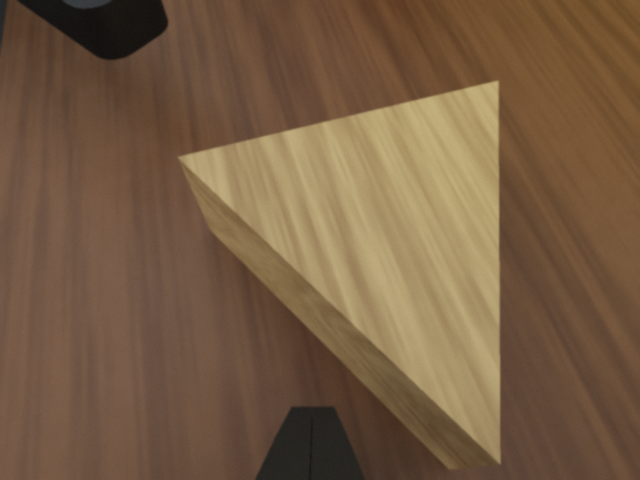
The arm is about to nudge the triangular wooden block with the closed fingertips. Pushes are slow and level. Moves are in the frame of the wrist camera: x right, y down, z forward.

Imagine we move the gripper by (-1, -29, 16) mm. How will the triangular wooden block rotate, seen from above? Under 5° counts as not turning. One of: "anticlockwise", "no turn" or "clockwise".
clockwise

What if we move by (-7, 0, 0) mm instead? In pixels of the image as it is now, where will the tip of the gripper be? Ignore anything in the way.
(276, 422)
